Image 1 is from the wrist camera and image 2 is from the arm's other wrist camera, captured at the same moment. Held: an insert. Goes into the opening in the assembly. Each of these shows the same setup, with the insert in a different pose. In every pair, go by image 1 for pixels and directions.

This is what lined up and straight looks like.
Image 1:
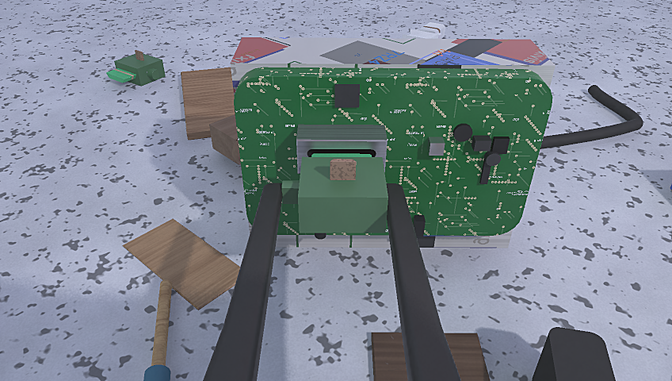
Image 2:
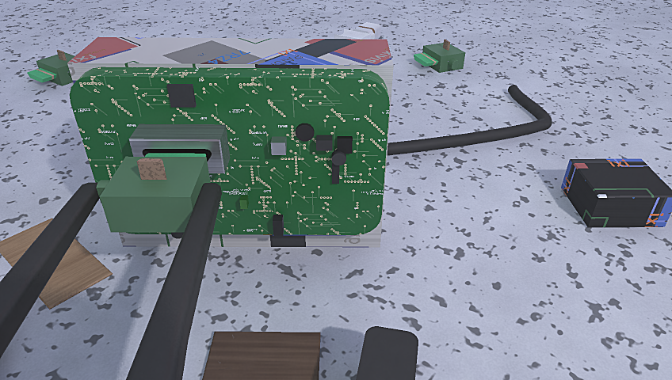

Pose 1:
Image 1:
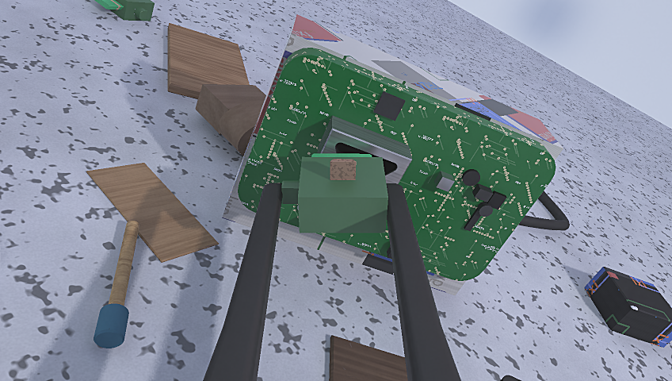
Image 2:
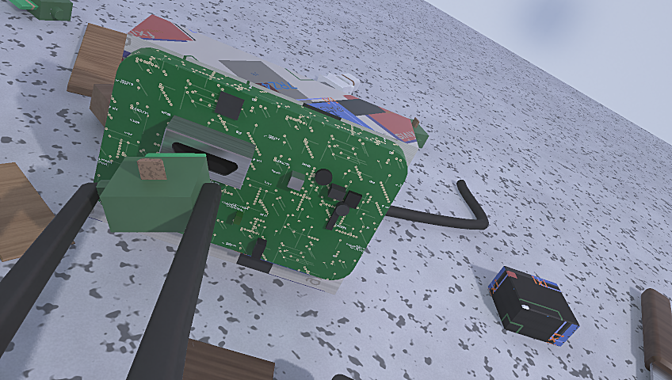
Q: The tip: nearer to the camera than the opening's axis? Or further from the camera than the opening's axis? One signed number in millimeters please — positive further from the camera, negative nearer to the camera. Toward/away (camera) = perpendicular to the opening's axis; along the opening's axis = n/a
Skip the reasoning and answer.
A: -3
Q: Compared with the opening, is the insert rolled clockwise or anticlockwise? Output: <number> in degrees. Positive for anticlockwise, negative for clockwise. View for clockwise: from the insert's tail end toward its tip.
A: 23
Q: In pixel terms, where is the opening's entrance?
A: [364, 160]
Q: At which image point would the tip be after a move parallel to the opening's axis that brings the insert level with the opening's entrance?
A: [341, 154]
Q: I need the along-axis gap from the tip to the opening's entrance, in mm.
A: 3 mm

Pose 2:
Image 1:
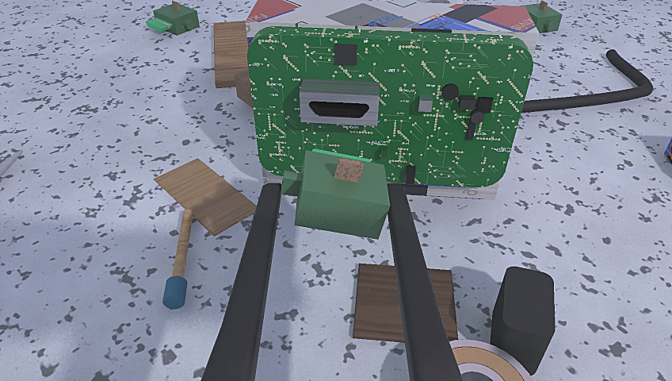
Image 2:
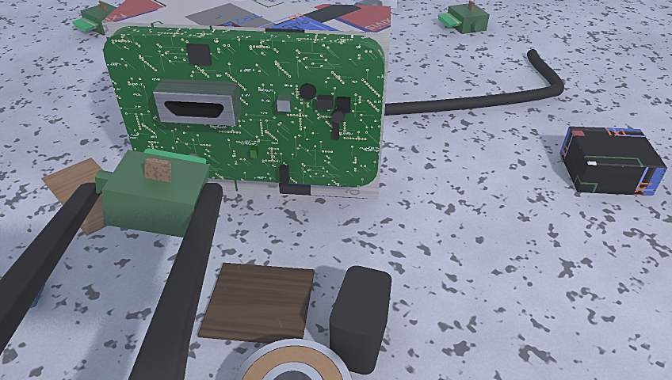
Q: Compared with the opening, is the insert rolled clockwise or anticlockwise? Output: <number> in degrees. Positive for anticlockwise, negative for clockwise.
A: -12
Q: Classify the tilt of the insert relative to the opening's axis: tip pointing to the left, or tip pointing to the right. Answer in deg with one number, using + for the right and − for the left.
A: -4
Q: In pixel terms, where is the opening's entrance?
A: [338, 110]
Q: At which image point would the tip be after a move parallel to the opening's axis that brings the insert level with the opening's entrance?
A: [347, 110]
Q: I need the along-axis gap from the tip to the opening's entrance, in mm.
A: 30 mm
